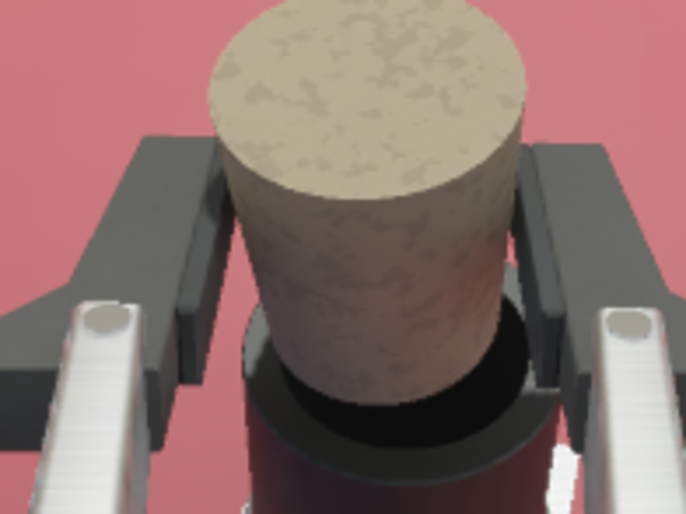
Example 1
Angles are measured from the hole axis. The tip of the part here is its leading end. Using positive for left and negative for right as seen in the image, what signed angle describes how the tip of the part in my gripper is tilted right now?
-3°

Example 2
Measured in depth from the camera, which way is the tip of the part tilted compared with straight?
Away from the camera

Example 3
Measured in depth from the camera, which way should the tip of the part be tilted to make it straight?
Toward the camera

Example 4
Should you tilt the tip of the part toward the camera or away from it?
toward

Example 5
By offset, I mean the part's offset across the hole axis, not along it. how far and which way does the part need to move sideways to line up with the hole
3.1 mm right

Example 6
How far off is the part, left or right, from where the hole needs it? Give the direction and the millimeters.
3.1 mm left

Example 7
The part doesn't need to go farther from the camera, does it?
No, it doesn't.

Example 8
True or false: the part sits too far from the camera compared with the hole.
True

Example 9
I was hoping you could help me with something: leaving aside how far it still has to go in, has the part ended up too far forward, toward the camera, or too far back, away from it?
back
